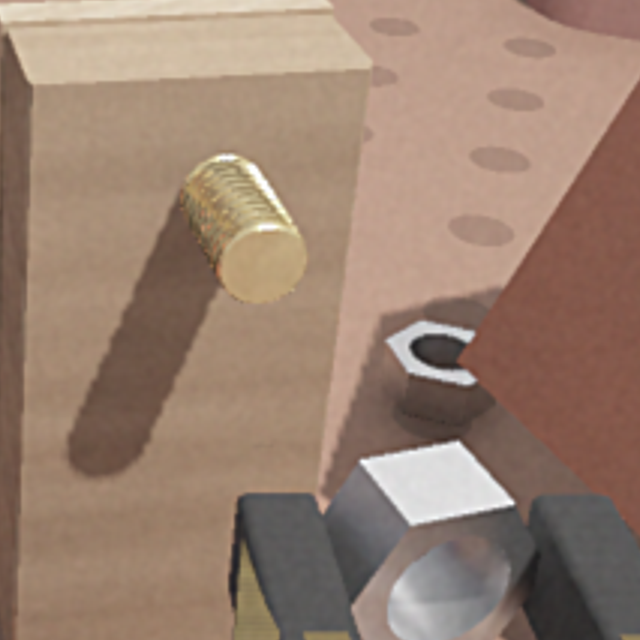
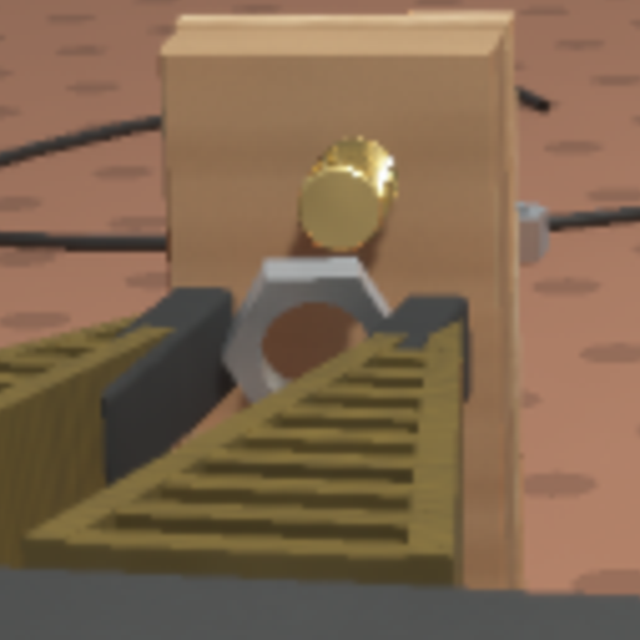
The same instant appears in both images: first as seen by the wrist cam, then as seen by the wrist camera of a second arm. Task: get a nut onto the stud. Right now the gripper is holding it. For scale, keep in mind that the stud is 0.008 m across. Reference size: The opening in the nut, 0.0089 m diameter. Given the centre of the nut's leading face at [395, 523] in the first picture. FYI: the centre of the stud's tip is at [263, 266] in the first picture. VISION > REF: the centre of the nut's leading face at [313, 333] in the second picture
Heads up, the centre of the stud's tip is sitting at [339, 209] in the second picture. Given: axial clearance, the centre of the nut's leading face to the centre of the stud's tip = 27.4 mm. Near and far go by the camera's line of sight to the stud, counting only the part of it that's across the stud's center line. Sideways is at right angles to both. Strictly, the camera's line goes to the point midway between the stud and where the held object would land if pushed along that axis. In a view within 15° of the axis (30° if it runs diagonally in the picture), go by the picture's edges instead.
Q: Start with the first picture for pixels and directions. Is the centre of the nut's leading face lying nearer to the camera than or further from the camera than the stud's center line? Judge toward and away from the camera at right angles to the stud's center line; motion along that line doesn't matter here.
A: further
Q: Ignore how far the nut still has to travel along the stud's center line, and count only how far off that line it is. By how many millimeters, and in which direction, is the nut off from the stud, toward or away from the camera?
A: 4.2 mm away from the camera
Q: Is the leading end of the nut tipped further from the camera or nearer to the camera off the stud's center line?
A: nearer
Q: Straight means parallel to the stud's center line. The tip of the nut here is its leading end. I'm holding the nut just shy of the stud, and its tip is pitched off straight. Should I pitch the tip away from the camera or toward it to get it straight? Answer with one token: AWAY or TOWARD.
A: AWAY
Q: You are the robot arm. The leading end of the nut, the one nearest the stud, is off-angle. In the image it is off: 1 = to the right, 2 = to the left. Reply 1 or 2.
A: 2
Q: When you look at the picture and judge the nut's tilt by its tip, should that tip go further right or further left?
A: The tip should go further right.
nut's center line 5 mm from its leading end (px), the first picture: [434, 572]
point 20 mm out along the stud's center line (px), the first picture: [347, 410]
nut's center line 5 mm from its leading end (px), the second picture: [314, 349]
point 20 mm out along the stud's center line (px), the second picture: [309, 263]
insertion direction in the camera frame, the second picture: [0.04, -0.21, 0.98]
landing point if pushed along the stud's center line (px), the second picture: [353, 254]
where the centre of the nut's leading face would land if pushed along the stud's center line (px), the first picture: [273, 307]
